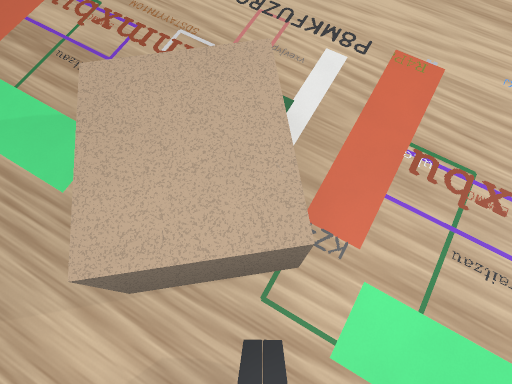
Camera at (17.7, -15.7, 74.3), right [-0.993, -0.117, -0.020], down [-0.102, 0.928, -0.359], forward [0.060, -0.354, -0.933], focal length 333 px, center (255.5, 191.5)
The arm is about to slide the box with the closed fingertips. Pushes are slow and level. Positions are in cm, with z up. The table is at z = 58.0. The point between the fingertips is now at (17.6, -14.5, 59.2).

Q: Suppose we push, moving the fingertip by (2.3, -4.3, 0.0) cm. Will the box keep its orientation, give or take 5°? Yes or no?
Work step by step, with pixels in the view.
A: The push goes from (262, 351) to (223, 242).
In the view, it goes mostly up.
The center of mass is at (196, 172). Projected to the push's height, it's at (202, 184).
The push's line passes through the center of mass.
Pushing up, through the center of mass, slides it with almost no turn.
Answer: Yes

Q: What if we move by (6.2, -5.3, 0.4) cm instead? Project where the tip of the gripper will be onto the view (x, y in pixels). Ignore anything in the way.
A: (144, 210)

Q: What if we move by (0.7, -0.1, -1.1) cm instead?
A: (247, 344)

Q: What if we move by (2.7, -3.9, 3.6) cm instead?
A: (199, 231)

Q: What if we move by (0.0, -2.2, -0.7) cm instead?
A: (268, 296)

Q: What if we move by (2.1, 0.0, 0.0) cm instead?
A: (212, 345)

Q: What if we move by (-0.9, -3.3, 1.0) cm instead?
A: (293, 270)
